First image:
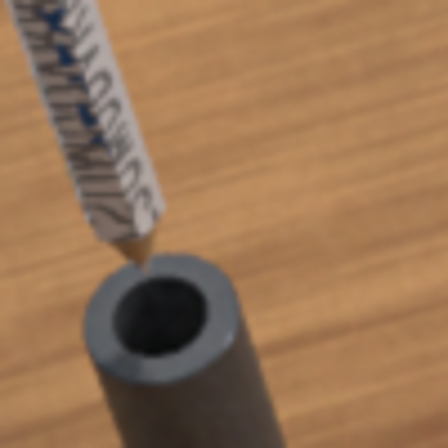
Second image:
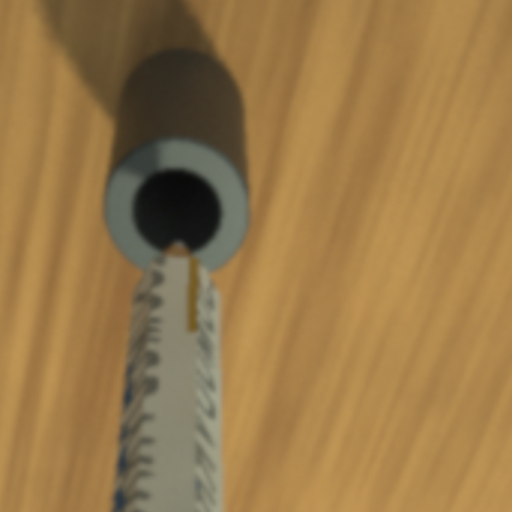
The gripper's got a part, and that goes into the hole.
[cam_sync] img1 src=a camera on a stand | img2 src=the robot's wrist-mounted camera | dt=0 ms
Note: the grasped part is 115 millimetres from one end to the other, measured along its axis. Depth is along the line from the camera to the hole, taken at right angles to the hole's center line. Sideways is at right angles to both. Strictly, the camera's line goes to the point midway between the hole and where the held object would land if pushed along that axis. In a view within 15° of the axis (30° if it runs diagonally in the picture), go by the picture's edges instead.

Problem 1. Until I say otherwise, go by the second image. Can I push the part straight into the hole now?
Yes. It's lined up and straight, so guide it straight in.
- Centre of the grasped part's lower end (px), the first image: [144, 269]
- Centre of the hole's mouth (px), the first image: [160, 316]
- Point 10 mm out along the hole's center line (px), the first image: [144, 271]
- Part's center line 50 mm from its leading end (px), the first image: [58, 24]
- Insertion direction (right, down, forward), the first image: [0.08, 0.62, 0.78]
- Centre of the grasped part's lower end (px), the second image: [178, 246]
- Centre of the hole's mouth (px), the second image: [177, 212]
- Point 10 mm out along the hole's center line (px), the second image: [175, 245]
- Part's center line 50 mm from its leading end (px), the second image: [169, 472]
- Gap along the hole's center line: 9.8 mm
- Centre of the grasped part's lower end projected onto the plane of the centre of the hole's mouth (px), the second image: [179, 213]
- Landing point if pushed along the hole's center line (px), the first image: [160, 313]
